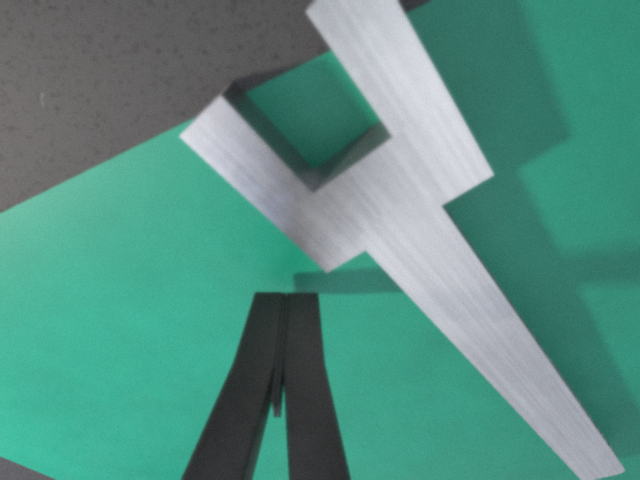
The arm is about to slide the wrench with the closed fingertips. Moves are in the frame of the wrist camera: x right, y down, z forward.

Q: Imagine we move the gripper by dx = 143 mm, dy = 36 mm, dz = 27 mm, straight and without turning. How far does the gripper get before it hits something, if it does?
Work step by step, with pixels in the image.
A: Path of the gripper's tip: [287, 302] to [629, 375]
Height above the table: 8 mm to 8 mm
After 46 mm, a finger hits the wrench at [444, 333].
Answer: About 46 mm
